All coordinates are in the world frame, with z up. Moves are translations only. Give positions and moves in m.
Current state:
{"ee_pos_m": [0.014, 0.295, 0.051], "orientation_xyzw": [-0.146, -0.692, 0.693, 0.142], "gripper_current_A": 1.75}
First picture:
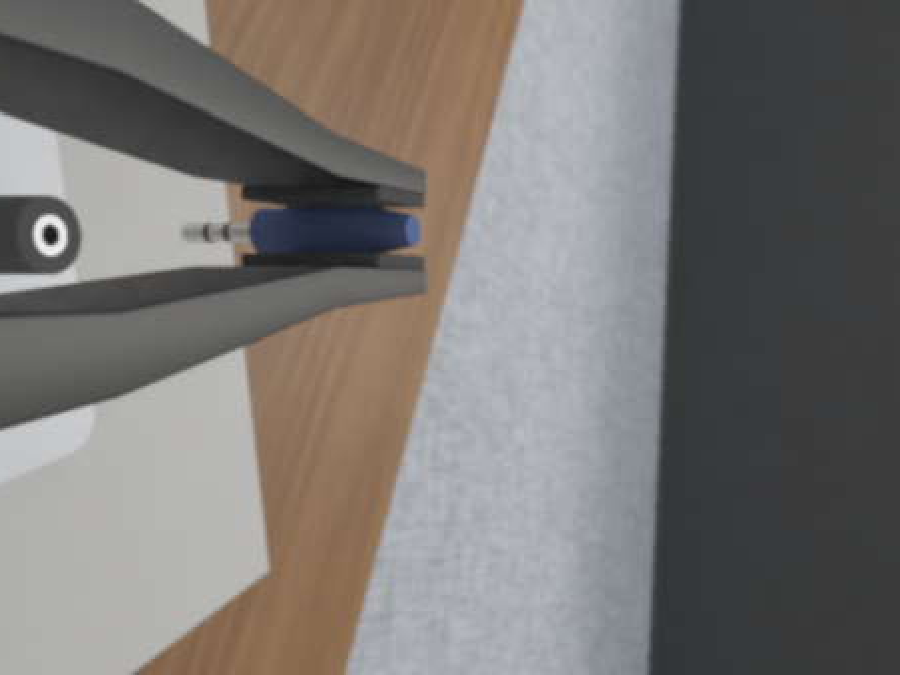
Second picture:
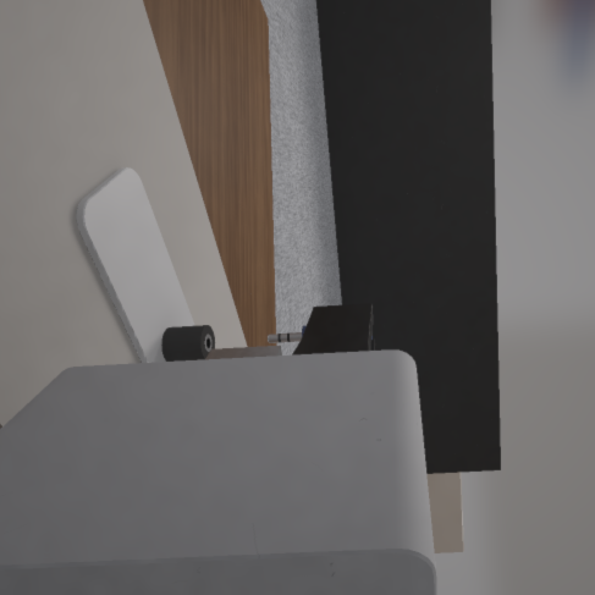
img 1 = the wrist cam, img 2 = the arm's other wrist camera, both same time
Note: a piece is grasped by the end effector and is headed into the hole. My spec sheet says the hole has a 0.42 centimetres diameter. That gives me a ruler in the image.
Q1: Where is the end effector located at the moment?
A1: [0.014, 0.295, 0.051]

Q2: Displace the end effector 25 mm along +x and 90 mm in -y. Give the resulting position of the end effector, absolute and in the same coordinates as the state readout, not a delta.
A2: [0.039, 0.205, 0.051]

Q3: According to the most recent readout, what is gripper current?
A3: 1.75 A
